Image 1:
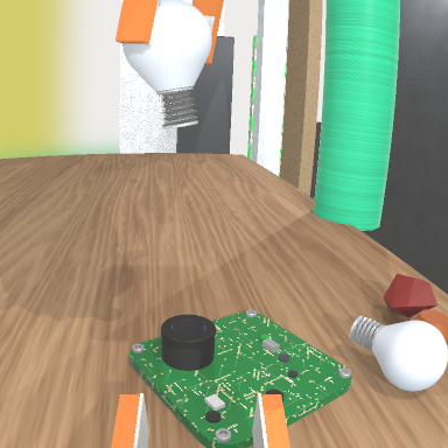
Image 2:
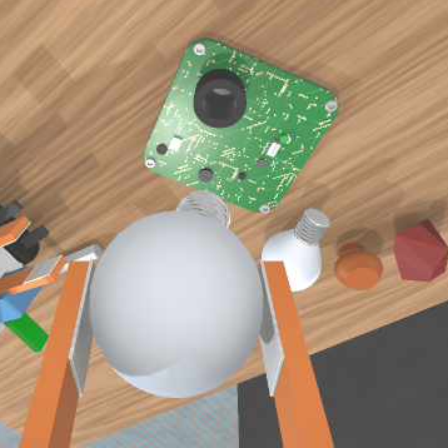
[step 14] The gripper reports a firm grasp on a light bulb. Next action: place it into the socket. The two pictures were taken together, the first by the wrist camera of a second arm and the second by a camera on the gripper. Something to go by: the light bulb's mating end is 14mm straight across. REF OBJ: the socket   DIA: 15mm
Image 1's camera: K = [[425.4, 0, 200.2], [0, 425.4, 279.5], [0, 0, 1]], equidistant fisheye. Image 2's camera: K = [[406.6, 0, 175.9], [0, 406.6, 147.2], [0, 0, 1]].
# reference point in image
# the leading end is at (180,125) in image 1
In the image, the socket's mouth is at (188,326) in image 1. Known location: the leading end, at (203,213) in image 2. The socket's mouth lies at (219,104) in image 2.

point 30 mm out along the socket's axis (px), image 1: (189,262)
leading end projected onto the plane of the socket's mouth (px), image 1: (177,327)

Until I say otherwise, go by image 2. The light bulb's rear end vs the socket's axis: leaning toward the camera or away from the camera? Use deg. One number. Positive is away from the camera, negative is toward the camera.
-8

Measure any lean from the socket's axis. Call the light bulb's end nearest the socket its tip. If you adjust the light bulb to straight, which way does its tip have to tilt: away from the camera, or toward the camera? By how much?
Toward the camera, 8 degrees
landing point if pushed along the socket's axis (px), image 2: (211,97)
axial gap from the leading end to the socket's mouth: 84 mm
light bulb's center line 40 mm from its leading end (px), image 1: (163,21)
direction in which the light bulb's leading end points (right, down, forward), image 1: [0.14, 0.90, 0.42]
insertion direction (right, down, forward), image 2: [0.10, -0.47, 0.88]

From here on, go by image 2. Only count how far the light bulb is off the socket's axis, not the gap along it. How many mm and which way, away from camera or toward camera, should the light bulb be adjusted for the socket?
3 mm away from the camera.
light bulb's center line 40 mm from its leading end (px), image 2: (166,327)

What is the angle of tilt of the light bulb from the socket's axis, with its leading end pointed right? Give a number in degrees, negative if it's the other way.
7

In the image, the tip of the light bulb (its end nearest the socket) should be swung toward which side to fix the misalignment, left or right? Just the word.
left

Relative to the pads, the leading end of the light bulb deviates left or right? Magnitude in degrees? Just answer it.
right, 13°
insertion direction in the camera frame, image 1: [-0.03, 0.92, 0.40]

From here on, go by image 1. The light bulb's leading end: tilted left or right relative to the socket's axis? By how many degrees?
right, 10°
